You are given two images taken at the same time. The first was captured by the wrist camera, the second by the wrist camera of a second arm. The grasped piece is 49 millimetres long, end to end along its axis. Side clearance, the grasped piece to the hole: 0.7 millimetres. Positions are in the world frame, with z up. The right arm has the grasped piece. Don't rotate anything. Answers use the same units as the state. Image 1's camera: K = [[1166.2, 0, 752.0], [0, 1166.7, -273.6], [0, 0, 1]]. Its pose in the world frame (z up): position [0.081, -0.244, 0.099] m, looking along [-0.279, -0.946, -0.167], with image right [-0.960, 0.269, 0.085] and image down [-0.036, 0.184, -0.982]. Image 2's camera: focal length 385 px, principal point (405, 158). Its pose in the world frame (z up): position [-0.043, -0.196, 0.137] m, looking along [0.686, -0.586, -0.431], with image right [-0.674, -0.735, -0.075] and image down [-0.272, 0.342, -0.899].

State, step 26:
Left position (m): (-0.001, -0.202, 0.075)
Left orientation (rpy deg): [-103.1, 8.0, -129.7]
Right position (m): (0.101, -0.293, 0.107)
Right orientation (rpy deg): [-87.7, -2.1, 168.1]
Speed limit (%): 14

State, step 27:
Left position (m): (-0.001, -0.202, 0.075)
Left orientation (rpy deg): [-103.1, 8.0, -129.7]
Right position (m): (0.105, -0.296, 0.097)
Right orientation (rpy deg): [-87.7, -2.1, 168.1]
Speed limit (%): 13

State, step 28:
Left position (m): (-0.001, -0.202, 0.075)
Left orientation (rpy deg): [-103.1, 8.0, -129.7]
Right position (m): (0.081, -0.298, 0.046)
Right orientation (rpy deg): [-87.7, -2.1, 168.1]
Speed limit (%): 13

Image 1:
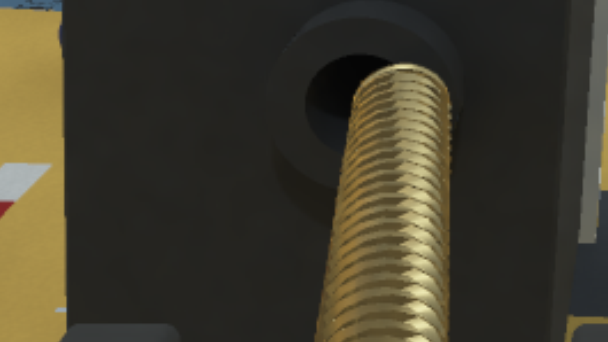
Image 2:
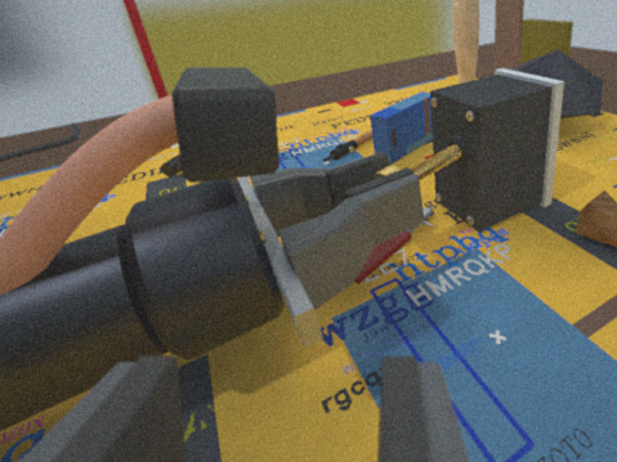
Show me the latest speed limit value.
13%
